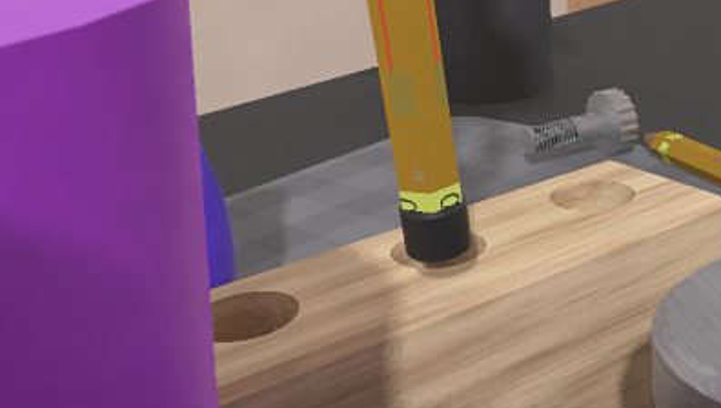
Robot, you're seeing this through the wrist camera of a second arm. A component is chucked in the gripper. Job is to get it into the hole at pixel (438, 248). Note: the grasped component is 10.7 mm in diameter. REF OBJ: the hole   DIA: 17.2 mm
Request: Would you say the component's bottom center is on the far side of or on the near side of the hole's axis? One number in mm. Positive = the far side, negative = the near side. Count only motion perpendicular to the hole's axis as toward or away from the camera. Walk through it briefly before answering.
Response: Bottom at (439, 251), hole at (438, 248)
Gap along the axis ≈ 7.0 mm
Pushed straight in, it lands at (443, 290)
Its miss has a component of 42.0 px to the near side
Scale that way ≈ 2.43 px/mm
Offset = 42.0 / 2.43 = 17.3 mm
Answer: -17.3

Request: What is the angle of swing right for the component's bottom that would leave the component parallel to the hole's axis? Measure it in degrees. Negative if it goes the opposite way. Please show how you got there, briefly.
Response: Bottom at (439, 251)
30 mm back along its center line: (412, 73)
If it were straight, that would be at (421, 68)
The difference has a component of 9.4 px left
At about 6.73 px/mm, that's 9.4 / 6.73 = 1.4 mm
Its upper end leans asin(1.4 / 30) = 3° that way, so its bottom points right
Answer: -3

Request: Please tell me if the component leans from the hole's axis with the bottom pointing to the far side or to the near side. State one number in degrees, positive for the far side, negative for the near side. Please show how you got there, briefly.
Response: Bottom at (439, 251)
30 mm back along its center line: (412, 73)
If it were straight, that would be at (421, 68)
The difference has a component of 3.1 px to the near side
At about 1.5 px/mm, that's 3.1 / 1.5 = 2.1 mm
Its upper end leans asin(2.1 / 30) = 4° that way, so its bottom points to the far side
Answer: 4
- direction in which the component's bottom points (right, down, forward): [0.10, 0.91, 0.40]
